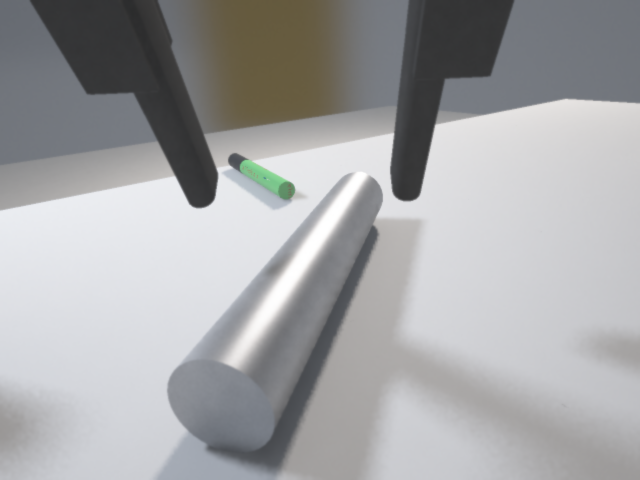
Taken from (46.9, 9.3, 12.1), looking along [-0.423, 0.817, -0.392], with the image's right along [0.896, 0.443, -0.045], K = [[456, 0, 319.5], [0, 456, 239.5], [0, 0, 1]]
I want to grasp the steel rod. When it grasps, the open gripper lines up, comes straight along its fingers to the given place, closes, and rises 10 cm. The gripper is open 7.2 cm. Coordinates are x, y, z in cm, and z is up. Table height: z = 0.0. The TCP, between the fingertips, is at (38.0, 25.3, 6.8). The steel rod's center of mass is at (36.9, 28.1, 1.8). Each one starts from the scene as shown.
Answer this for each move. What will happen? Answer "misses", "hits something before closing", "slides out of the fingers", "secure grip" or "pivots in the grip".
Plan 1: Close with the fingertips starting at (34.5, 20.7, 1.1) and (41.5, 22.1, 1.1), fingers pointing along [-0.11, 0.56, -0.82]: pivots in the grip
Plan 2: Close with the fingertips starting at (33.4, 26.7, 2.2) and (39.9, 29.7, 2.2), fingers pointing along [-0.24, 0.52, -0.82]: slides out of the fingers
